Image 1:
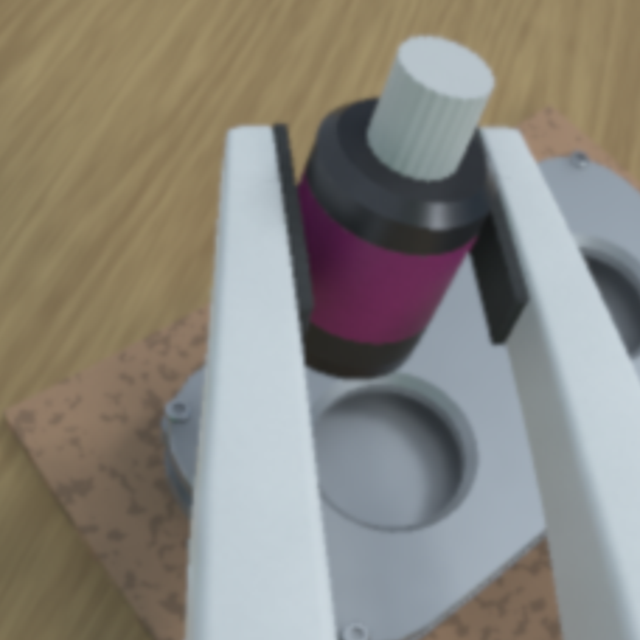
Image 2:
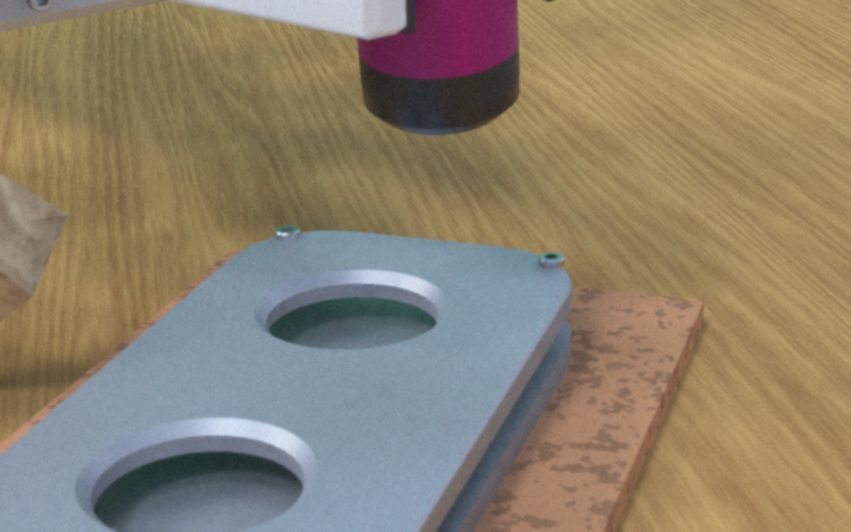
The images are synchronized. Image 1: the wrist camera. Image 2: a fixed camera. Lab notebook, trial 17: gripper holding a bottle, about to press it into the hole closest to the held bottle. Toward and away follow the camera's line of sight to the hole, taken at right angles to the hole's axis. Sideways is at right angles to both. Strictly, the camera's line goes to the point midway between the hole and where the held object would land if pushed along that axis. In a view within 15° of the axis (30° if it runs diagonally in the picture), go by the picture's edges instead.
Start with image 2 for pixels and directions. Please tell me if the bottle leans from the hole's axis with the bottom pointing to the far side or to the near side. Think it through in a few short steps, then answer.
Bottom at x=442, y=104
10 mm back along its center line: x=438, y=42
If it were straight, that would be at x=440, y=38
The difference has a component of 3.1 px to the near side
At about 1.75 px/mm, that's 3.1 / 1.75 = 1.8 mm
Its back end leans asin(1.8 / 10) = 10° that way, so its bottom points to the far side
=> Far side
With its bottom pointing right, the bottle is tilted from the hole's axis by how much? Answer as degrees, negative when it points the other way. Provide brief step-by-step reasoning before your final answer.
Bottom at x=442, y=104
10 mm back along its center line: x=438, y=42
If it were straight, that would be at x=440, y=38
The difference has a component of 2.8 px left
At about 6.9 px/mm, that's 2.8 / 6.9 = 0.4 mm
Its back end leans asin(0.4 / 10) = 2° that way, so its bottom points right
=> 2
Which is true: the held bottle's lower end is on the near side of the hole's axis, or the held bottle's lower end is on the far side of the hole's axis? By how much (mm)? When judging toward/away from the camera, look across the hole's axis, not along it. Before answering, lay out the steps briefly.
Image 2: bottom at x=442, y=104, hole at x=352, y=307
Image 1: bottom at x=335, y=322, hole at x=390, y=448
Let g be the gap along the axis, d the offset away from image 2's camera, and s the offset to the right in image 2
s ≈ 14.6 mm
In image 2 it looks 29.3 mm out along the axis: 0.91 g + 0.41 d - 0.01 s = 29.3
In image 1 it looks 12.2 mm out along the axis: 0.49 g - 0.87 d + 0.07 s = 12.2
Solving: g = 30.4 mm, d = 4.3 mm
=> Far side, 4.3 mm
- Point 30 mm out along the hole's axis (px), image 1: x=439, y=352
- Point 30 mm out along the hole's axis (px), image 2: x=343, y=118
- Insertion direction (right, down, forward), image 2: [0.03, 0.92, 0.38]
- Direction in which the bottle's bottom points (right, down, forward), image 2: [0.06, 0.84, 0.54]
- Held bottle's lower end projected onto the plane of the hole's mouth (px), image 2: x=446, y=292
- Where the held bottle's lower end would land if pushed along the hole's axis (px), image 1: x=301, y=423
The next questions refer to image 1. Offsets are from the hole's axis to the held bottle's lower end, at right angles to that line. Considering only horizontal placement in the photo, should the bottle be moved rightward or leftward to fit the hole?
It should be moved rightward.
